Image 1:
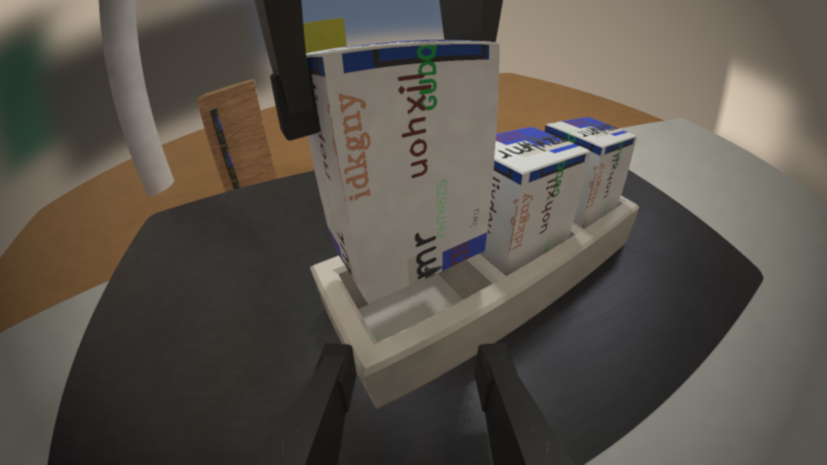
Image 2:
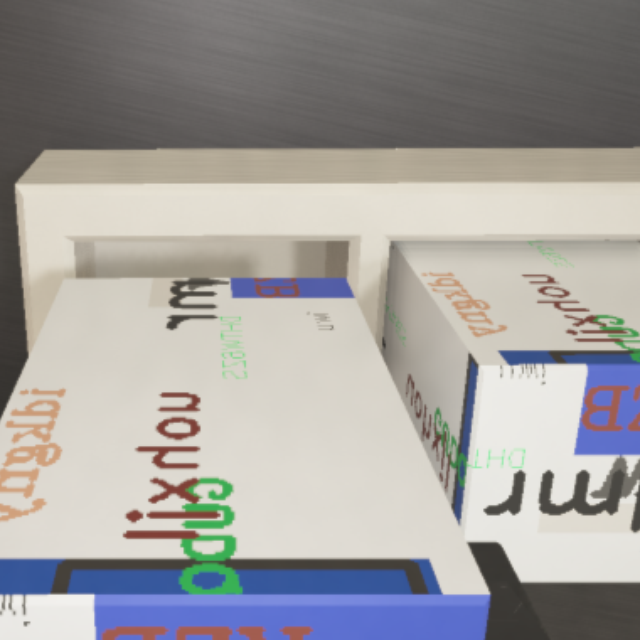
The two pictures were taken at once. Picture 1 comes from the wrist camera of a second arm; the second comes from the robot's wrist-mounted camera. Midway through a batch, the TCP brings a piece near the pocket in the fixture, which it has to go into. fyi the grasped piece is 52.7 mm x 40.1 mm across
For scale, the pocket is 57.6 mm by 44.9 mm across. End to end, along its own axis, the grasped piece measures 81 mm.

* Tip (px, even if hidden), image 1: (406, 248)
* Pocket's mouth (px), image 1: (412, 276)
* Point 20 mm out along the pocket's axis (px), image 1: (410, 242)
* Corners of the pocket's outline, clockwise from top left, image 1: (337, 271), (437, 231), (493, 280), (376, 339)
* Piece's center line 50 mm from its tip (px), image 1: (396, 134)
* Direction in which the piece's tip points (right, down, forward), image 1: [0.05, 0.80, 0.60]
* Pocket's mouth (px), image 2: (211, 343)
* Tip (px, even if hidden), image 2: (205, 372)
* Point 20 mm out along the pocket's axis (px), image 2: (212, 389)
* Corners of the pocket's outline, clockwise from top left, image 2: (72, 244), (351, 244), (340, 433), (83, 434)
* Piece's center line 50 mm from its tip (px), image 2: (205, 548)
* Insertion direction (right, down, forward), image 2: [0.00, -0.32, 0.95]
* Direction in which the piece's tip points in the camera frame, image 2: [0.00, -0.32, 0.95]
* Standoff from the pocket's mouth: 15.9 mm
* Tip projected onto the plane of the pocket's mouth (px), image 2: (205, 336)
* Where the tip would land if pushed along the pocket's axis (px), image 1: (408, 275)
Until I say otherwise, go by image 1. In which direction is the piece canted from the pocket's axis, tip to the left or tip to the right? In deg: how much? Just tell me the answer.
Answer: 0°
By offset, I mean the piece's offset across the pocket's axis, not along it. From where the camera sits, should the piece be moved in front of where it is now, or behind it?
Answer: in front
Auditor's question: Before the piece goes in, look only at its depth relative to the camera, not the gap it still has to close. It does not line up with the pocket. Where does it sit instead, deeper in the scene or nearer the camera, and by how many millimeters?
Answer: Deeper in the scene, 0.8 mm
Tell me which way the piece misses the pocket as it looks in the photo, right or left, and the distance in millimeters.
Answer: Left, 1.9 millimeters
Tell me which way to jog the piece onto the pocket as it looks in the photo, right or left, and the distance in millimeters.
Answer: Right, 1.9 millimeters
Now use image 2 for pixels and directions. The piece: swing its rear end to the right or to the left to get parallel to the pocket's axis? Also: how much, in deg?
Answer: 0°
